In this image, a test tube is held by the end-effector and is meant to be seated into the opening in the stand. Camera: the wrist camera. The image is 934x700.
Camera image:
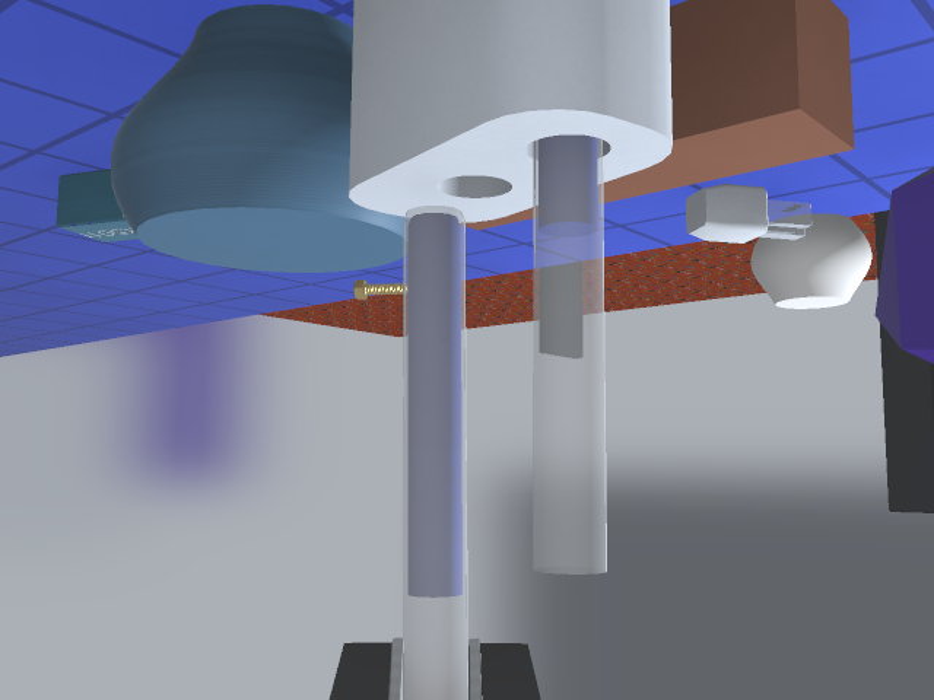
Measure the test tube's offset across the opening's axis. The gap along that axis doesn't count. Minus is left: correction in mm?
5.3 mm
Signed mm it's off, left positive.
5.3 mm
